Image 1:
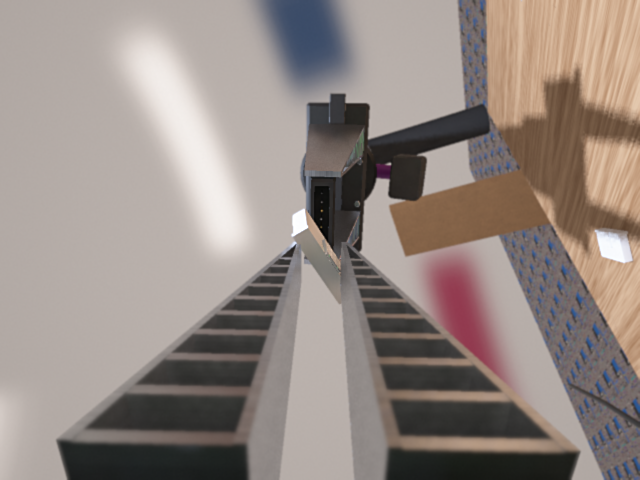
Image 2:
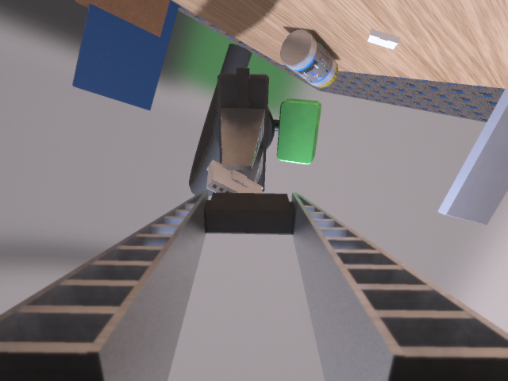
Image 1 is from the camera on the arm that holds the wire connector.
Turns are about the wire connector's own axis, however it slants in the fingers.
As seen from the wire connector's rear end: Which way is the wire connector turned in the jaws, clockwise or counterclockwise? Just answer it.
Counterclockwise
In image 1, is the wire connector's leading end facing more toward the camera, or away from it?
Away
